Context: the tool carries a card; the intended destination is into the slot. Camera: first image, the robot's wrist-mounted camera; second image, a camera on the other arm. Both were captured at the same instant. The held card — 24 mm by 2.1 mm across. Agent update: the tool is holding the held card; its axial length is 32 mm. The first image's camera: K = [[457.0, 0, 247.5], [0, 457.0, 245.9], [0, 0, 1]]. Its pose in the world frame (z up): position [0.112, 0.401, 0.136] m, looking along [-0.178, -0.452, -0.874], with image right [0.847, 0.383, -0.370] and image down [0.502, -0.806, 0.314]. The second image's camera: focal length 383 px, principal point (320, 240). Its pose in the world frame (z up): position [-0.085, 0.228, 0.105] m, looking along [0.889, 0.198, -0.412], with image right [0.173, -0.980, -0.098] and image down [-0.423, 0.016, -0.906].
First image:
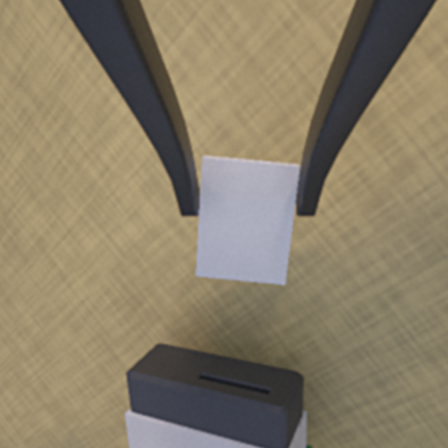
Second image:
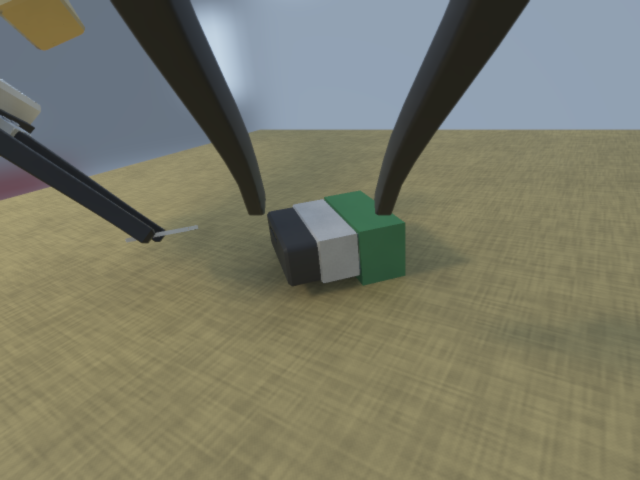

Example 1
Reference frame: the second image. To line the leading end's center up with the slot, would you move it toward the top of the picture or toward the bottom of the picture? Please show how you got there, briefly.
Leading end at (193, 227), slot at (273, 233)
Gap along the axis ≈ 41.6 mm
Pushed straight in, it lands at (268, 213)
Its miss has a component of 20.4 px toward the top of the picture
Scale that way ≈ 1.76 px/mm
Offset = 20.4 / 1.76 = 11.6 mm
=> down

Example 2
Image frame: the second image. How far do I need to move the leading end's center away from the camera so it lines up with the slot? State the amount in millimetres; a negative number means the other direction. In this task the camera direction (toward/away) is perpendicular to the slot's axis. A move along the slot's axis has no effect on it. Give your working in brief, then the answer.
The second image: leading end at (193, 227), slot at (273, 233)
The first image: leading end at (240, 279), slot at (233, 383)
Let g be the gap along the axis, d the offset away from the second image's camera, and s the offset downward in the second image
s ≈ -11.6 mm
In the second image it looks 41.8 mm out along the axis: 1.0 g + 0.09 d = 41.8
In the first image it looks 3.0 mm across the axis (right is positive): 1.0 d + 0.07 s = 3.0
Solving: g = 41.5 mm, d = 3.8 mm
=> -3.8

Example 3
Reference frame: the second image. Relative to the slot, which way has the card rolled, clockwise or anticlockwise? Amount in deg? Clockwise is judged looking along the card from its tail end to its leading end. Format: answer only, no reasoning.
anticlockwise, 20 degrees

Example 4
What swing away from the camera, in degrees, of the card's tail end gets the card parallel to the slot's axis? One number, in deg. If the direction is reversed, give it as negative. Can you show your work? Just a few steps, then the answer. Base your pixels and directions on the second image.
If it were straight, the card would be seen about 96° from end-on
It's seen about 102° from end-on
Its tail end leans 102 - 96 = 6° further from the camera, so its leading end points nearer to the camera
=> -6

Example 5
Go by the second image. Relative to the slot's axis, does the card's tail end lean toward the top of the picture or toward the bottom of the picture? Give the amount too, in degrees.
0 degrees
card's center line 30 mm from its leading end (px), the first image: (250, 168)
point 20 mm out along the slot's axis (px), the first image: (231, 328)
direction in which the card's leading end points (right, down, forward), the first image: [-0.09, 0.94, 0.33]
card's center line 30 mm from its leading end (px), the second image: (137, 238)
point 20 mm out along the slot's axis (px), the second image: (237, 240)
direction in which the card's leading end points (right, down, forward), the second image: [0.98, -0.19, 0.10]
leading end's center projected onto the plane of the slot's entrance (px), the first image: (244, 406)

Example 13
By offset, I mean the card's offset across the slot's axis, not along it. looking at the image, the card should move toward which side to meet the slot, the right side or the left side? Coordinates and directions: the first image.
the left side
